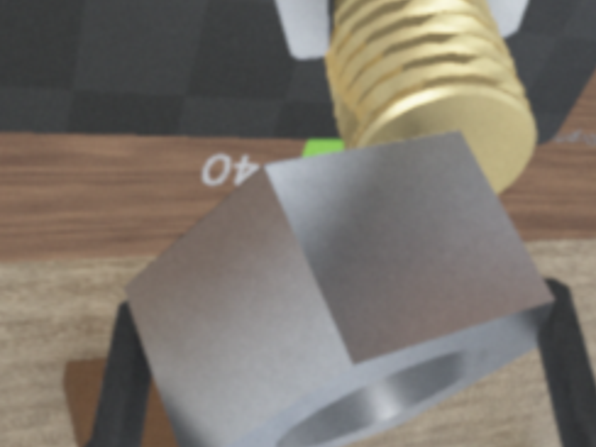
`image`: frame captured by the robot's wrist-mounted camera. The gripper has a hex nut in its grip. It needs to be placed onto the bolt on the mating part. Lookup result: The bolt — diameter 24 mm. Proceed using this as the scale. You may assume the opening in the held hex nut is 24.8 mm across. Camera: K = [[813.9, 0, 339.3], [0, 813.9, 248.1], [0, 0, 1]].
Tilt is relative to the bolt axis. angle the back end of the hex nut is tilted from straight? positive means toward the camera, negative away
-16°
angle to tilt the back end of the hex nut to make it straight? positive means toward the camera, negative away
+16°
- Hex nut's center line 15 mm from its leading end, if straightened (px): (328, 353)
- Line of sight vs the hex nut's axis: 68°
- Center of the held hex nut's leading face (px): (310, 240)
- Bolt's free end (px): (444, 161)
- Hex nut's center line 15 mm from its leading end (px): (362, 356)
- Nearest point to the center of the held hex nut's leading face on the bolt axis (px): (460, 212)
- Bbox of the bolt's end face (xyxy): [357, 93, 531, 217]
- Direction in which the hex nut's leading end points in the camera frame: [-0.39, -0.85, 0.35]
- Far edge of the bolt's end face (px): (450, 214)
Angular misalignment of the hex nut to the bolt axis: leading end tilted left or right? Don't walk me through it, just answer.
Left
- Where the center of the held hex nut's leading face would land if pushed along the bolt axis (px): (302, 187)
